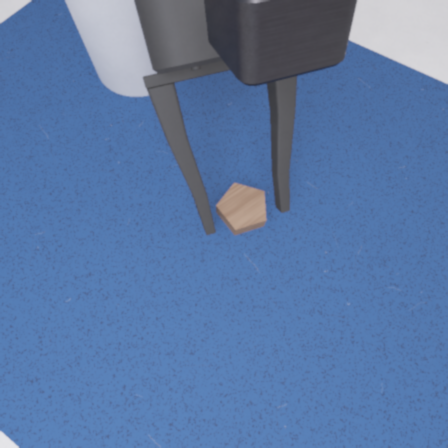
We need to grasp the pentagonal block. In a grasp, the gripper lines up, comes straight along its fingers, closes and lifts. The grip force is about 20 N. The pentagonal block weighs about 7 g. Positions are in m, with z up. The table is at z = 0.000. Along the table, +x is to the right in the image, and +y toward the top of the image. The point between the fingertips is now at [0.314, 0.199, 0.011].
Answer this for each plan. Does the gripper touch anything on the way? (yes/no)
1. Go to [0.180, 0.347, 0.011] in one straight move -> yes
